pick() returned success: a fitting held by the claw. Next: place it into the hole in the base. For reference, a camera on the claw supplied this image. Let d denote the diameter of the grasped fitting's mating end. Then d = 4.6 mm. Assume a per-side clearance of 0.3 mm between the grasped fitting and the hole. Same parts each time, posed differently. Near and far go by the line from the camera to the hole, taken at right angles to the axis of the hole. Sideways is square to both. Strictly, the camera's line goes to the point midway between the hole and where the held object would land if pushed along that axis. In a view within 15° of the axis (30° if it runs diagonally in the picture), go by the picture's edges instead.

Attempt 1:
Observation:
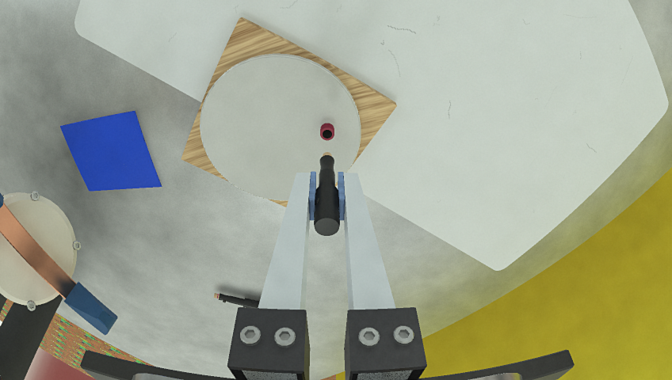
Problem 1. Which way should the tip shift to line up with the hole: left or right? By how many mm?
0.0 mm
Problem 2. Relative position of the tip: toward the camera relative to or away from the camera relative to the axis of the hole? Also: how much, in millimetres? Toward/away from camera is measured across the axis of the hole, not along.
0.0 mm
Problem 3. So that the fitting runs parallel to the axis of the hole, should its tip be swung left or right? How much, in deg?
0.0 degrees
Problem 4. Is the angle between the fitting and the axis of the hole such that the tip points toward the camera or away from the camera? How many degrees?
0.0 degrees
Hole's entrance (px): (327, 134)

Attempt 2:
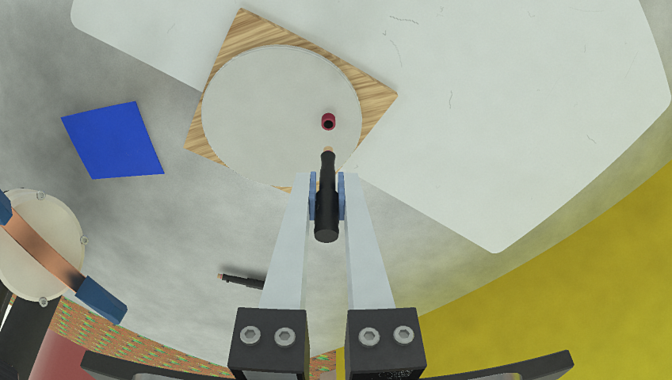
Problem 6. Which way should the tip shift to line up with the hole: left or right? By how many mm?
0.0 mm
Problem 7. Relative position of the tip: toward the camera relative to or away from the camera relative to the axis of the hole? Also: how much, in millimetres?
Toward, 2.1 mm
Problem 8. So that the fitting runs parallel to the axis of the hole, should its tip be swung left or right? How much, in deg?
Left, 0.8 degrees
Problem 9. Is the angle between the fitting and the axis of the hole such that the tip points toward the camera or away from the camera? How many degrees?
Toward, 4.9 degrees
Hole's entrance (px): (328, 124)

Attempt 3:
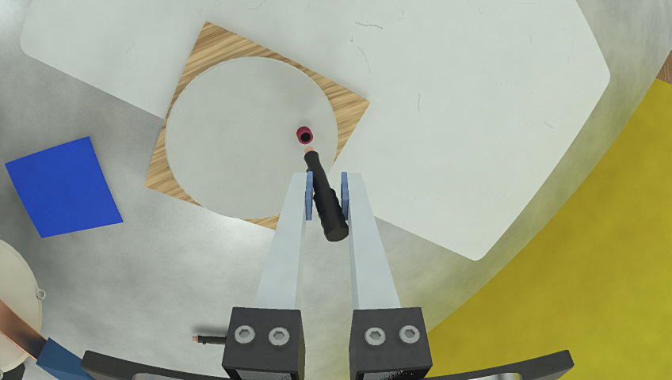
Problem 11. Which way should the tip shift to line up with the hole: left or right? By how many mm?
Right, 1.1 mm
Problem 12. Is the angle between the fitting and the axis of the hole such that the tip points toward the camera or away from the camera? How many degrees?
Toward, 15.8 degrees
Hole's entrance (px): (305, 137)

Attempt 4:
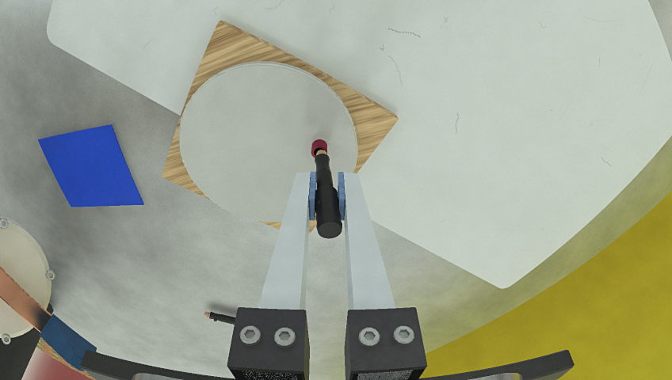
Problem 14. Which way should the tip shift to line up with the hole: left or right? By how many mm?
Left, 1.0 mm
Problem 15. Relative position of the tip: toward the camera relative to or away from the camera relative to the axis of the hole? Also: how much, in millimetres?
Away, 0.5 mm
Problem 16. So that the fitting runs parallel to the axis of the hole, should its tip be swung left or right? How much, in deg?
Right, 4.6 degrees
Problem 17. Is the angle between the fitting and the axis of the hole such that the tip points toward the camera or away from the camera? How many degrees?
Toward, 3.4 degrees
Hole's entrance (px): (319, 152)

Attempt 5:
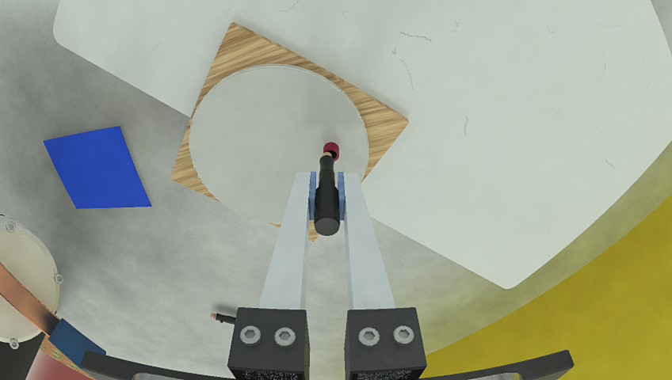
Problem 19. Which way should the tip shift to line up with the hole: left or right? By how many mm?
Right, 2.1 mm
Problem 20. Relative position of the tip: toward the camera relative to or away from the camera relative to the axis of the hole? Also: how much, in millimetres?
Away, 0.4 mm
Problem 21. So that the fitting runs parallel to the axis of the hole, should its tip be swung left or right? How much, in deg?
Right, 0.2 degrees
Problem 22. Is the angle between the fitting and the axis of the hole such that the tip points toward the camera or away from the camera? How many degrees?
Away, 0.1 degrees
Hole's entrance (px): (331, 155)

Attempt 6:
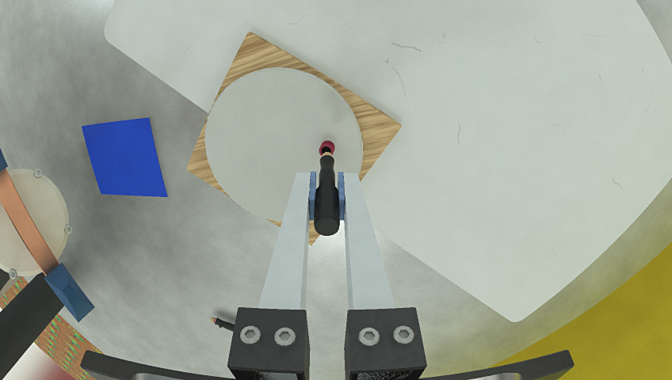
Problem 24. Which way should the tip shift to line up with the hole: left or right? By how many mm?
Left, 1.3 mm
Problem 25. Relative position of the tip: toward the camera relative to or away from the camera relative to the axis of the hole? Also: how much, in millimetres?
Toward, 3.6 mm
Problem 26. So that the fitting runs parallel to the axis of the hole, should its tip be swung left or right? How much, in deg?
Right, 10.7 degrees
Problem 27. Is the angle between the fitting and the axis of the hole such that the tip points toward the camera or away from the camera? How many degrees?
Toward, 6.4 degrees
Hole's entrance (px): (326, 151)

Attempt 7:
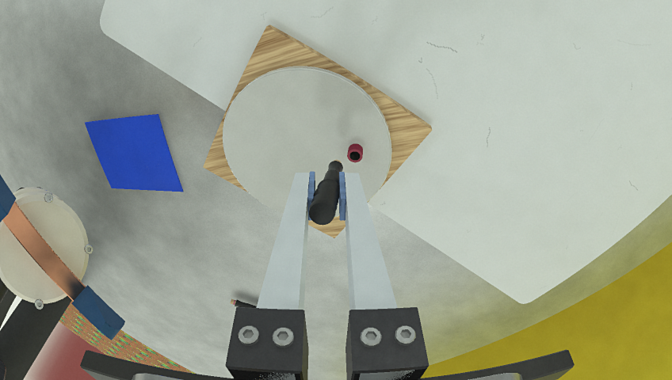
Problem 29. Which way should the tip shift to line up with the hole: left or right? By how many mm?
Right, 8.0 mm
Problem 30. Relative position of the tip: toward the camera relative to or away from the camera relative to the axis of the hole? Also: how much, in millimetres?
Away, 1.3 mm
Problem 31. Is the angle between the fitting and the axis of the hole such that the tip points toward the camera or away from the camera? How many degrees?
Away, 10.9 degrees
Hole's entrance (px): (354, 155)

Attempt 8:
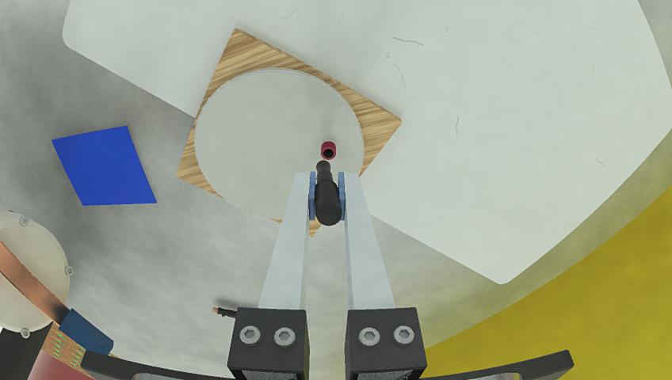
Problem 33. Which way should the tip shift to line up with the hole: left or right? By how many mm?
Right, 2.7 mm
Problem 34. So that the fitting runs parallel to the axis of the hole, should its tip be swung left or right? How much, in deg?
Right, 3.2 degrees
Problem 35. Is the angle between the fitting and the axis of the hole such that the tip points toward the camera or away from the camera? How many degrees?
Away, 10.9 degrees
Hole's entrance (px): (328, 153)
